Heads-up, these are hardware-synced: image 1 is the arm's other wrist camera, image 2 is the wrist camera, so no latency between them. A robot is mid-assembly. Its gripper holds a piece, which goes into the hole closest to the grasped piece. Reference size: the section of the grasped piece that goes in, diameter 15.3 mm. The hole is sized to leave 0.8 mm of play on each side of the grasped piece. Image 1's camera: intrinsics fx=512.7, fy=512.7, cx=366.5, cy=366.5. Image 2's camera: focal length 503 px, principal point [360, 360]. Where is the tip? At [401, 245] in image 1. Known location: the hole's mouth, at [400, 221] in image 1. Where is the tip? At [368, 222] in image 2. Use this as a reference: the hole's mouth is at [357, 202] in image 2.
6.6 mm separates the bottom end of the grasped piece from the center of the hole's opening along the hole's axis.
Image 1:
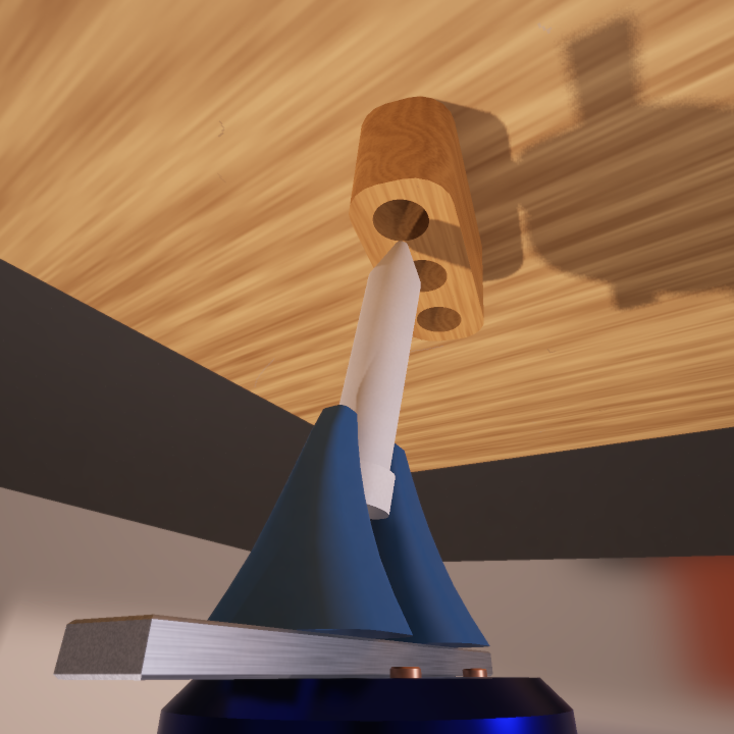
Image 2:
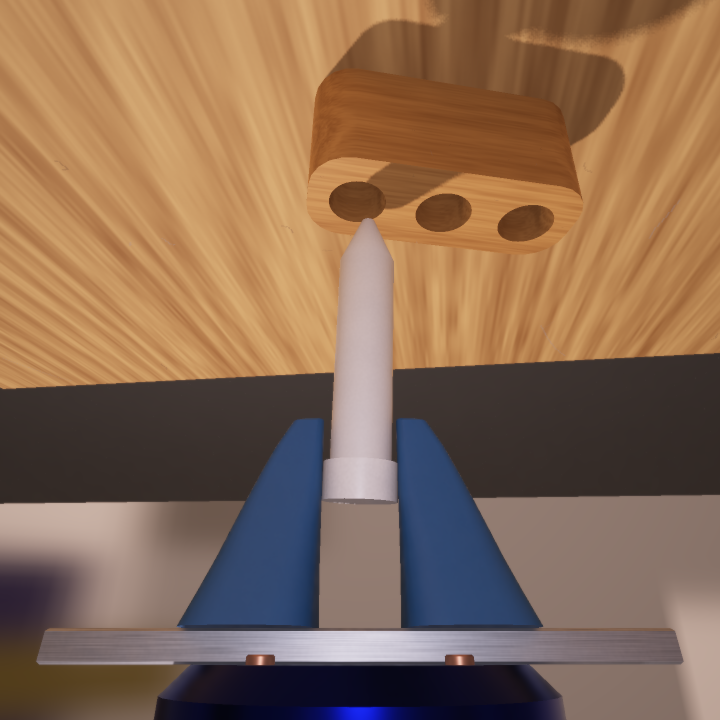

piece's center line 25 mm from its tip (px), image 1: [388, 314]
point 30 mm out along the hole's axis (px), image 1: [394, 301]
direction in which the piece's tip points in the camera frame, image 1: [0.18, -0.87, 0.45]
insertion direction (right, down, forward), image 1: [0.09, -0.87, 0.49]
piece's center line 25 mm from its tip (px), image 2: [365, 298]
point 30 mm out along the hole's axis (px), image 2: [355, 287]
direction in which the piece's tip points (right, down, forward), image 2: [0.03, -0.94, 0.34]
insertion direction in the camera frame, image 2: [0.02, -0.90, 0.43]
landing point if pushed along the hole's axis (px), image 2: [368, 204]
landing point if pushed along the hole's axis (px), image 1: [402, 229]

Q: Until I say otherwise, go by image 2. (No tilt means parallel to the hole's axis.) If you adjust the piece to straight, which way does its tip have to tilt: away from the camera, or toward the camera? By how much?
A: Away from the camera, 5.6 degrees

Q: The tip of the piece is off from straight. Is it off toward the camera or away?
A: toward

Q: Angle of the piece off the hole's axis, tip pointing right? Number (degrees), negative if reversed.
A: 0.9

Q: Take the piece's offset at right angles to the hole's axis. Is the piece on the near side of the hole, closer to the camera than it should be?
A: No

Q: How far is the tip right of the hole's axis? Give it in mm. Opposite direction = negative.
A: 3.3

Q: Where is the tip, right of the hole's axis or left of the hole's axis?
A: right
